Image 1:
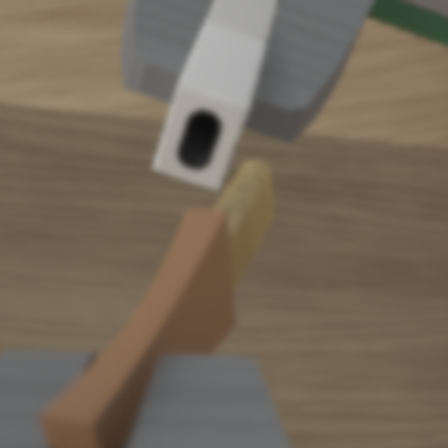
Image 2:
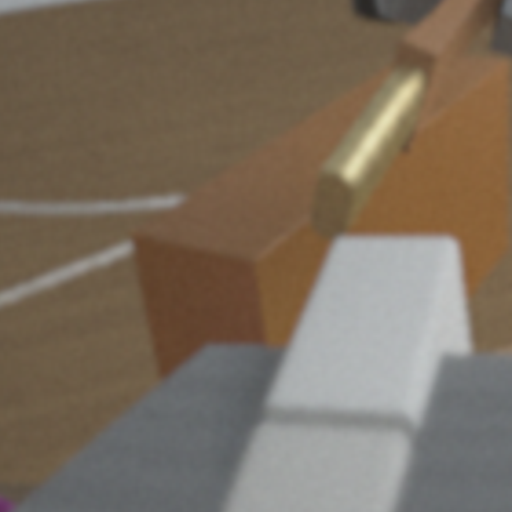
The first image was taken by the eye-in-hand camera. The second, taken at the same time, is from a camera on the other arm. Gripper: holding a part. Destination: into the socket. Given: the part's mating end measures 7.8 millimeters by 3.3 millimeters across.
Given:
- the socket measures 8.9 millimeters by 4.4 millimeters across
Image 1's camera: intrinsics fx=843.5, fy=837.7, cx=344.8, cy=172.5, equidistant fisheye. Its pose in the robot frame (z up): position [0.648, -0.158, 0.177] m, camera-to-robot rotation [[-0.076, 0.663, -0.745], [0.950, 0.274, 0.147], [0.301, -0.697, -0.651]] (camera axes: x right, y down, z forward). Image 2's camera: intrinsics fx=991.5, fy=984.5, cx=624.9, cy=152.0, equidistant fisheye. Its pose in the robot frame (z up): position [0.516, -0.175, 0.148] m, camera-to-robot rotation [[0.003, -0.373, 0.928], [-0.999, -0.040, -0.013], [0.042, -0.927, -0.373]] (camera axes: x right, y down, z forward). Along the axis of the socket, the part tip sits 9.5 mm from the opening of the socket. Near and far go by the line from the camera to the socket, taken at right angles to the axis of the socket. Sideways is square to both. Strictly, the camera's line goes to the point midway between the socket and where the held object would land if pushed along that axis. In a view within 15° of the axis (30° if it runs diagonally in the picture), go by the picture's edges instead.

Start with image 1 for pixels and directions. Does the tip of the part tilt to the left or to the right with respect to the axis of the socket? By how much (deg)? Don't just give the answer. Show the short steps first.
Tip at [258, 192]
30 mm back along its center line: [157, 361]
If it were straight, that would be at [215, 413]
The difference has a component of 68.8 px to the left
At about 12.88 px/mm, that's 68.8 / 12.88 = 5.3 mm
Its back end leans asin(5.3 / 30) = 10° that way, so its tip points to the right
Answer: 10 degrees right
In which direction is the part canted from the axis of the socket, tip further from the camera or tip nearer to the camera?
further
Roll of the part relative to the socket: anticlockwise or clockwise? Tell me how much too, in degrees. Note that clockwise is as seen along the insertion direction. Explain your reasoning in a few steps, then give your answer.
Across its tip, its midline runs from [243, 190] to [274, 193]
Matched to the socket, that would run from [244, 185] to [273, 198]
So it's rolled about 22° anticlockwise
Answer: 22 degrees anticlockwise
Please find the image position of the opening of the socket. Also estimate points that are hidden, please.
[199, 140]
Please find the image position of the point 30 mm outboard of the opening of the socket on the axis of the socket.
[140, 322]
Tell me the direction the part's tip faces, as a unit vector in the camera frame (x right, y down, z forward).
[0.17, -0.41, 0.89]
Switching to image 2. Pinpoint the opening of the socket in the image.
[407, 310]
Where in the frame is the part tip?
[331, 207]
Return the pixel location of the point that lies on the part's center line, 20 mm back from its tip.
[420, 76]
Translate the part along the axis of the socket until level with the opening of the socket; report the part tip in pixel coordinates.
[297, 278]
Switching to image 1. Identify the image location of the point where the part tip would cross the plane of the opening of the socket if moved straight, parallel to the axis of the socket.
[268, 143]
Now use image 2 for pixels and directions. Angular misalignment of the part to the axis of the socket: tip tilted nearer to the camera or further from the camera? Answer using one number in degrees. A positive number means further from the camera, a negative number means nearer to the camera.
10
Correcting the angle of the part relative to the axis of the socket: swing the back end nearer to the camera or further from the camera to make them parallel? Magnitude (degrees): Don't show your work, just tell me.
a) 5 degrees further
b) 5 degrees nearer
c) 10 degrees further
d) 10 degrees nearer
c
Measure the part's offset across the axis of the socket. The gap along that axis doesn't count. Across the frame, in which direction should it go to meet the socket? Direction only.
right
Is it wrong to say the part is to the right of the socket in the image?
Yes
